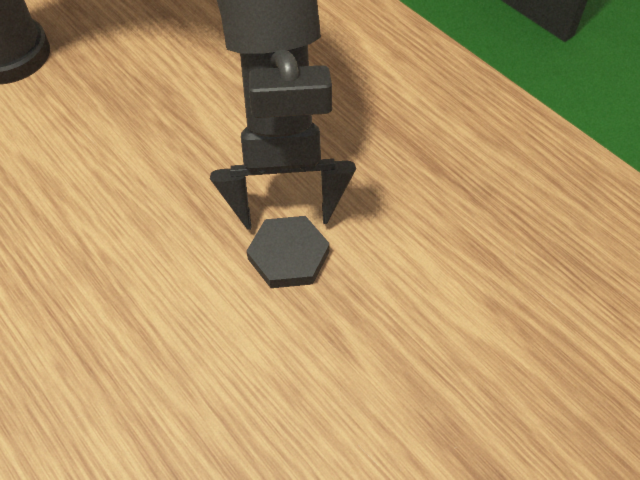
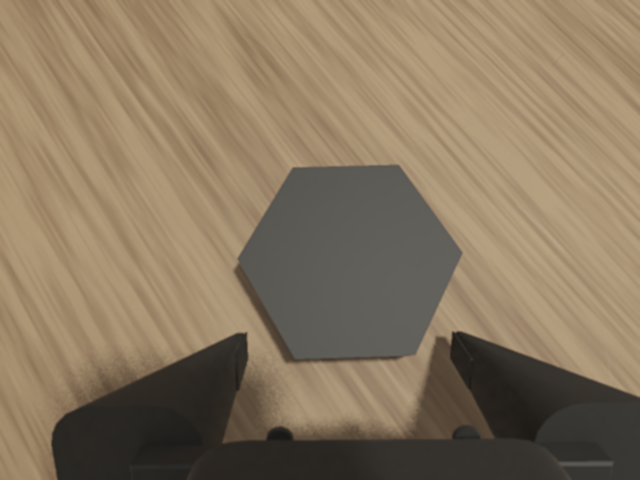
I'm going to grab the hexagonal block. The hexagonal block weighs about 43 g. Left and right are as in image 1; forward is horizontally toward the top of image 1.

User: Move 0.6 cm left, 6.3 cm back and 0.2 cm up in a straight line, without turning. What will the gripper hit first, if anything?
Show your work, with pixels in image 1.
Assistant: Path of the gripper's tip: (287, 225) to (277, 286)
Height above the table: 0.8 cm to 0.9 cm
After 1.3 cm, a finger hits the hexagonal block at (322, 236).
Answer: The hexagonal block
